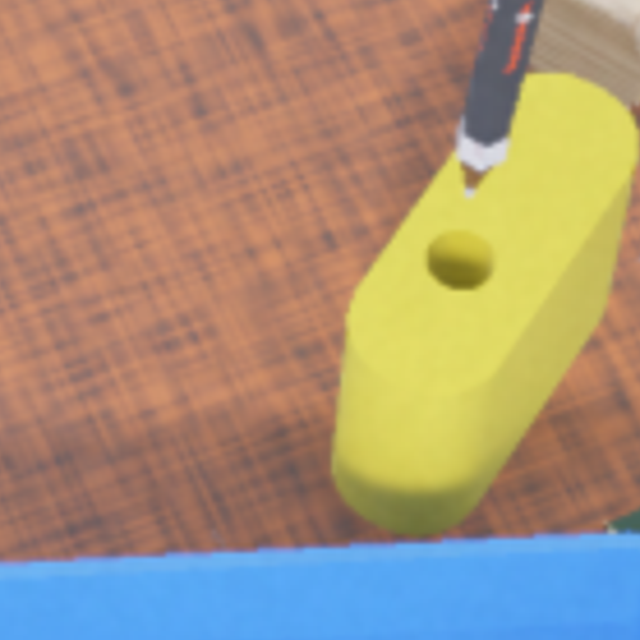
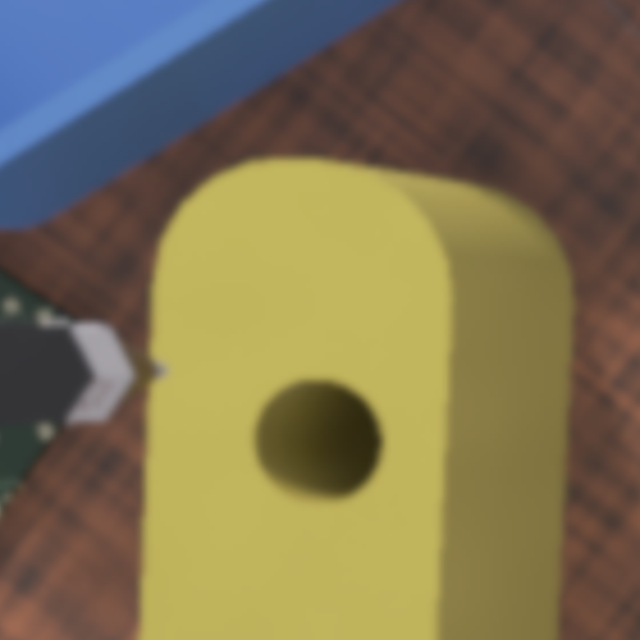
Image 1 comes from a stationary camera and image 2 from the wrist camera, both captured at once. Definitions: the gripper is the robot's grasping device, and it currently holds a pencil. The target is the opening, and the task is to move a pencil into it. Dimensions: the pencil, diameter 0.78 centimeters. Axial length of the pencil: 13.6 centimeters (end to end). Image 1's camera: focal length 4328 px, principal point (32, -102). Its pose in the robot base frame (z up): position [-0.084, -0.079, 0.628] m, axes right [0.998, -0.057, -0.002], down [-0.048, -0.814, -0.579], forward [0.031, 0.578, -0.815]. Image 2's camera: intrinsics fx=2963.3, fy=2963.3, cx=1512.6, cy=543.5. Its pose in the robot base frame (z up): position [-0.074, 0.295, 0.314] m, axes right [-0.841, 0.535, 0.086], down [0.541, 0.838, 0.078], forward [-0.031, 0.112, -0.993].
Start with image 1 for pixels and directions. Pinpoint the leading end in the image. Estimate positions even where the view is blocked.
(468, 195)
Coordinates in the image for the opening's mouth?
(460, 260)
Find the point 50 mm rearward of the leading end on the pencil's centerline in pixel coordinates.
(512, 18)
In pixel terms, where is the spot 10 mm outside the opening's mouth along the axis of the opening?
(465, 227)
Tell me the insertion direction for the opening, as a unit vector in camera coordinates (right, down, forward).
[0.00, 0.58, 0.82]
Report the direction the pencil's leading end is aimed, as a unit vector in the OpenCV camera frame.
[-0.04, 0.55, 0.84]
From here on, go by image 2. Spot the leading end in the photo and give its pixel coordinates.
(163, 370)
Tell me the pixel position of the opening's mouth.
(318, 441)
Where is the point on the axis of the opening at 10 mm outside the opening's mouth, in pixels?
(281, 446)
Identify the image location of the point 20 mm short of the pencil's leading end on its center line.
(43, 371)
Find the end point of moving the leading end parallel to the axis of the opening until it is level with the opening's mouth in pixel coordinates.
(292, 363)
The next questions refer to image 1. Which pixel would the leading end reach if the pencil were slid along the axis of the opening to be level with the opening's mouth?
(452, 299)
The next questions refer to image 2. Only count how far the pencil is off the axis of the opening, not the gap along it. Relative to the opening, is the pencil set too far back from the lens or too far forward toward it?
Too far back from the lens, 1.4 mm.
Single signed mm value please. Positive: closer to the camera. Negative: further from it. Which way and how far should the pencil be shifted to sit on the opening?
1.4
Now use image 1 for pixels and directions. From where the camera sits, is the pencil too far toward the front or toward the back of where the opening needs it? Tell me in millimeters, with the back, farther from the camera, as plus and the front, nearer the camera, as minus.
-7.1 mm
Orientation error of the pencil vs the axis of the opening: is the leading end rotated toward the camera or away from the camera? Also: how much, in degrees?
away, 1.7°
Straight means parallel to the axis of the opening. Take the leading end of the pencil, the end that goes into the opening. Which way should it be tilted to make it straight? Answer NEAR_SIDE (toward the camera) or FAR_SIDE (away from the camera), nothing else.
NEAR_SIDE
